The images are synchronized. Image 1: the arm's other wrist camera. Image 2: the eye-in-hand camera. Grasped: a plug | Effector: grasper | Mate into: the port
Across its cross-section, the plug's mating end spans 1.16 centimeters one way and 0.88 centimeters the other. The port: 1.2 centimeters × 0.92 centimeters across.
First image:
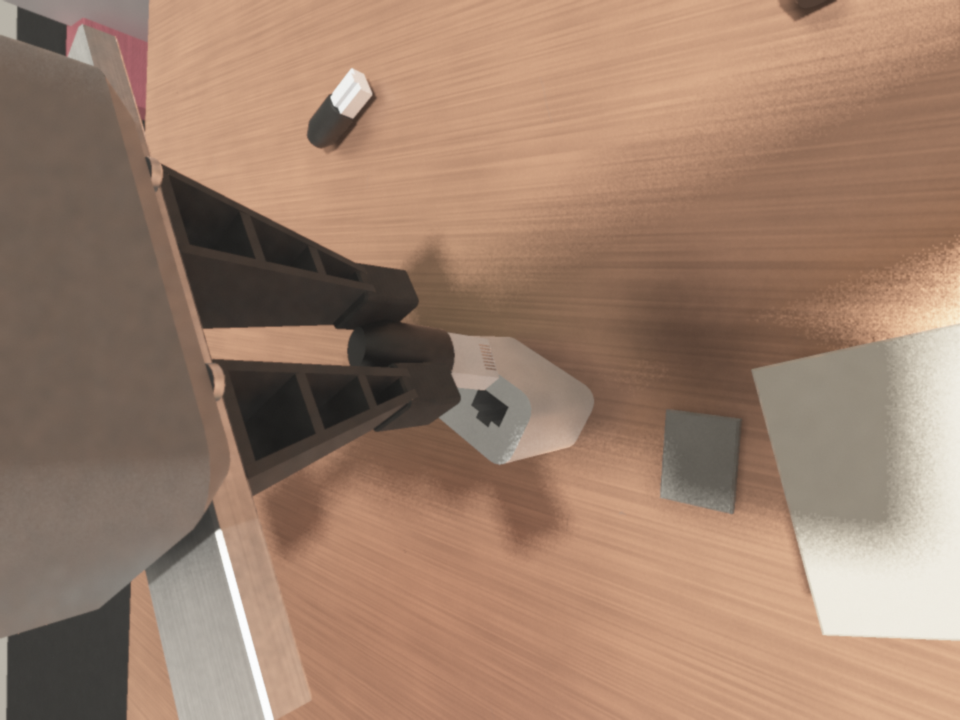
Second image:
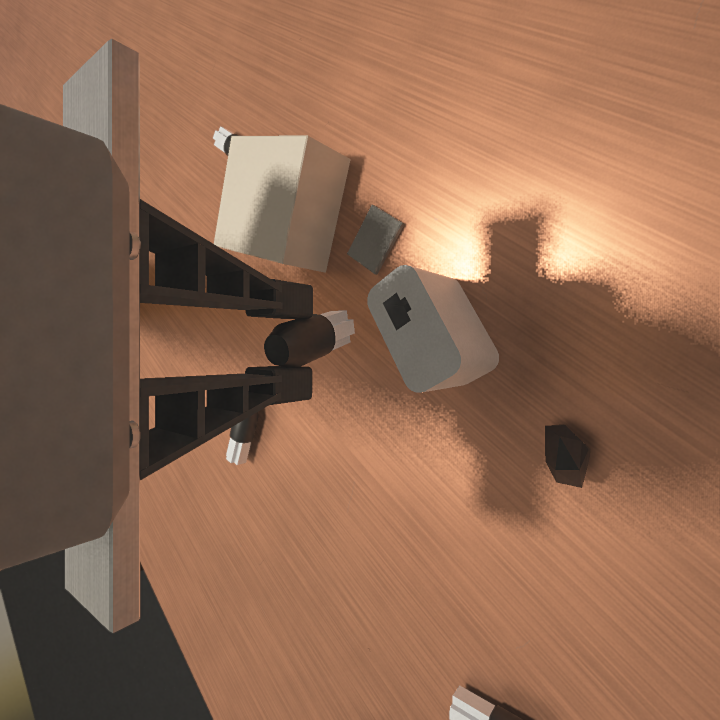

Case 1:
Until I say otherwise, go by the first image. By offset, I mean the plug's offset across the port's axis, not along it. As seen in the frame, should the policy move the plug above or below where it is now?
Below
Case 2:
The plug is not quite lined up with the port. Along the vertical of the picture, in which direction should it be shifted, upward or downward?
Downward
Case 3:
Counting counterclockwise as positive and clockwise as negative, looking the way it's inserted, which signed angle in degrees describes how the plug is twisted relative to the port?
-31°
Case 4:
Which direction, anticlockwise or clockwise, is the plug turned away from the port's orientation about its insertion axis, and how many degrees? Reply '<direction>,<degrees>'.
clockwise,31
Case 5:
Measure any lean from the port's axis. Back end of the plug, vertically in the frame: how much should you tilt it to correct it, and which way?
8°, down
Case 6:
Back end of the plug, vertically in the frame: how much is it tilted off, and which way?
8°, up
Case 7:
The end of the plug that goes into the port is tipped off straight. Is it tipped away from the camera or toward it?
toward
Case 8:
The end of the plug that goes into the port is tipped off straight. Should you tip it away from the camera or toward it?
away
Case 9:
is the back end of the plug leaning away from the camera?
yes
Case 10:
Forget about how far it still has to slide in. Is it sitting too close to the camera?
Yes
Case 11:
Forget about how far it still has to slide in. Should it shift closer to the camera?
No
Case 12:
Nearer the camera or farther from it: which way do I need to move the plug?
Farther from it.
